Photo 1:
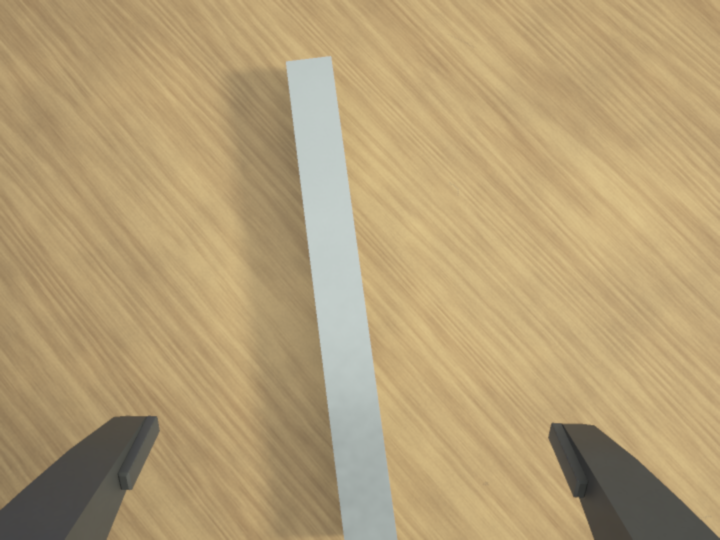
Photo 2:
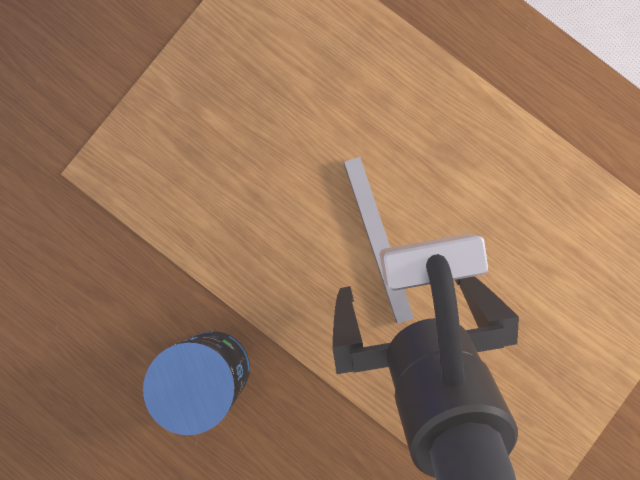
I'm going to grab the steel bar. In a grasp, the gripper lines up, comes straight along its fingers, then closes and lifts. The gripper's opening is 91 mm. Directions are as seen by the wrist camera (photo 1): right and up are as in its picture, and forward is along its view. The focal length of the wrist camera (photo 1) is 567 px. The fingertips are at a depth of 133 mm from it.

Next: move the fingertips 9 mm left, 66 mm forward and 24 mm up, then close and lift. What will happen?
It's held firmly, and lifts cleanly.
